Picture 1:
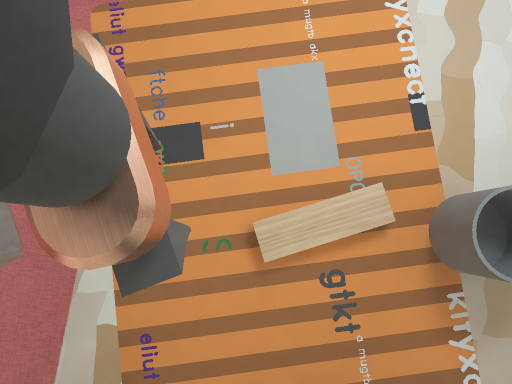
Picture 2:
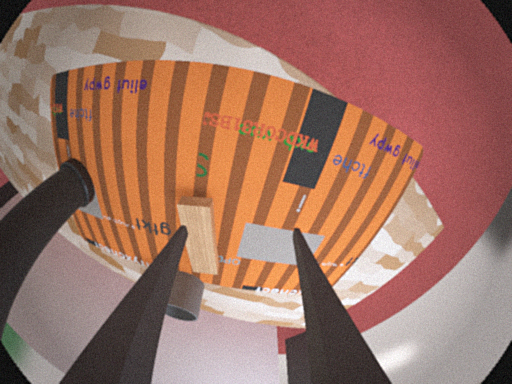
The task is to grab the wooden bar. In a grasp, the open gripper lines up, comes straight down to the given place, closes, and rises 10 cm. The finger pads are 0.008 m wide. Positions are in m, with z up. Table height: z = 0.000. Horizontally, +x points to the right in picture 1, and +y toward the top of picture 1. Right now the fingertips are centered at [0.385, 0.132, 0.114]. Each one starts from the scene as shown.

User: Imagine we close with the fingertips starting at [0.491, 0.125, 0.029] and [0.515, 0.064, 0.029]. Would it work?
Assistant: No.

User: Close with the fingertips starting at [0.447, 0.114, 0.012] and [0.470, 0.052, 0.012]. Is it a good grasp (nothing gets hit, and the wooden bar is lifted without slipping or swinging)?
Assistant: Yes.

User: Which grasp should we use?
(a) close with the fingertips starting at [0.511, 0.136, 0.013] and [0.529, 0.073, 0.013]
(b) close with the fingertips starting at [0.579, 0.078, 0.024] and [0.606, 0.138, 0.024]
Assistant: (a)

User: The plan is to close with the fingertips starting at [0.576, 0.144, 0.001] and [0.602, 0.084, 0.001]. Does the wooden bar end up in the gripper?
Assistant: No.

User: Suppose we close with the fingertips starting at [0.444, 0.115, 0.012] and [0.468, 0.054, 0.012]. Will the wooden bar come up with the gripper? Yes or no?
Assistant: Yes

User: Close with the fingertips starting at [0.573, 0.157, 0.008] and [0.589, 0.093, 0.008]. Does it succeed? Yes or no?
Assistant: Yes

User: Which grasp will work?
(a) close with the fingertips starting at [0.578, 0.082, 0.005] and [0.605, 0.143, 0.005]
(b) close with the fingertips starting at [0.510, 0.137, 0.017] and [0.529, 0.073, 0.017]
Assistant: (b)

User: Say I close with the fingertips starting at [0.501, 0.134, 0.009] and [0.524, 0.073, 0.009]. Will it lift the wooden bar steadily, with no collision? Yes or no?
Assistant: Yes
